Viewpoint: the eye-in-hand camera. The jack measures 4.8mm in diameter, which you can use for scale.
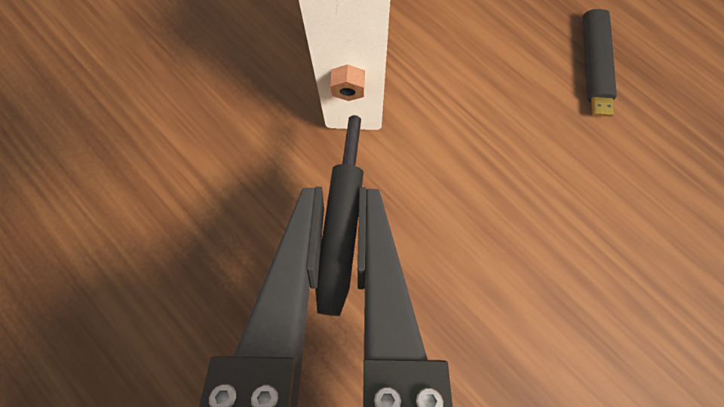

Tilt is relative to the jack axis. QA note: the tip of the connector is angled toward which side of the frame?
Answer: Right
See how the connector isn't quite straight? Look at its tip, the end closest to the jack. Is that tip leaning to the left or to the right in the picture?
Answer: Right
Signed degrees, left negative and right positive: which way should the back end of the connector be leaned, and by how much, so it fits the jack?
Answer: +3.9°
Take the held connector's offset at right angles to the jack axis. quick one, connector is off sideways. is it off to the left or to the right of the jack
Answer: to the right
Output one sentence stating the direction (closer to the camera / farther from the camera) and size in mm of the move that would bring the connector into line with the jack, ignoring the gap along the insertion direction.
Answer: Move it 7.0 mm closer to the camera.
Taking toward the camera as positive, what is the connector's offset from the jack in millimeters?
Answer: -7.0 mm
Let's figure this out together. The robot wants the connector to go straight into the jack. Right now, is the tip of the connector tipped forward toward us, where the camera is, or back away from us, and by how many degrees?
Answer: Back away from us, 4.0 degrees.
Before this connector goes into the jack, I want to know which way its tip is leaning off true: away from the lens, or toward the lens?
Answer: Away from the lens
